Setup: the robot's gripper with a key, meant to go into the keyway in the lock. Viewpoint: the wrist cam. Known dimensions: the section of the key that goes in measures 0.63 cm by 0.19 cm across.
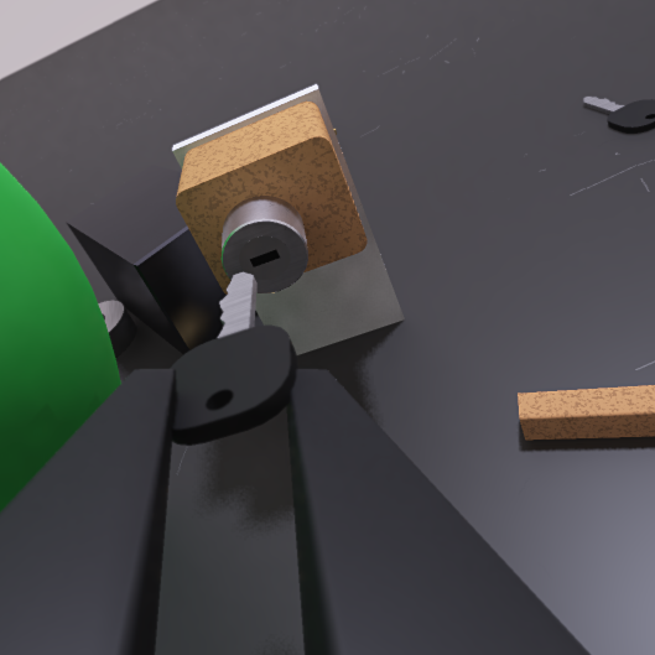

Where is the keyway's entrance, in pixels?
(264, 258)
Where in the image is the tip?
(240, 277)
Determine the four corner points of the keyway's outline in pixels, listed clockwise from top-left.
(249, 259), (276, 249), (280, 257), (253, 267)
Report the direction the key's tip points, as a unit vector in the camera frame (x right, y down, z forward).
[0.05, -0.43, 0.90]
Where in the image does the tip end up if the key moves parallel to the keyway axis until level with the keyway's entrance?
(240, 208)
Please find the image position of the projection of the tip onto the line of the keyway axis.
(269, 334)
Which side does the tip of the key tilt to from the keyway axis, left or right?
Right
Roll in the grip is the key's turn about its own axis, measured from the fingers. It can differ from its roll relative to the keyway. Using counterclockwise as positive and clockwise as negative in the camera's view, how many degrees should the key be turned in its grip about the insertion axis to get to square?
-23°
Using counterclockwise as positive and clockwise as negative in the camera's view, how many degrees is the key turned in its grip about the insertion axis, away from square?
+23°
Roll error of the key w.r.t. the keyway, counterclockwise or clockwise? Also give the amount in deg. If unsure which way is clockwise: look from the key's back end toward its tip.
Clockwise, 1°
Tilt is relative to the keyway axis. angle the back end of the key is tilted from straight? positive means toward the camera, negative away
+6°
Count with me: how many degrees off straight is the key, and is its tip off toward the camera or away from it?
6 degrees, away from the camera.
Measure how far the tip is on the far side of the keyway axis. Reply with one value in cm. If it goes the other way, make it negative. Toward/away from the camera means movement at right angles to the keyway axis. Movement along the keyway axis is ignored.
-1.36
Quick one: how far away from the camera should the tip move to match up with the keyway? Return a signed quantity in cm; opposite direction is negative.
1.36
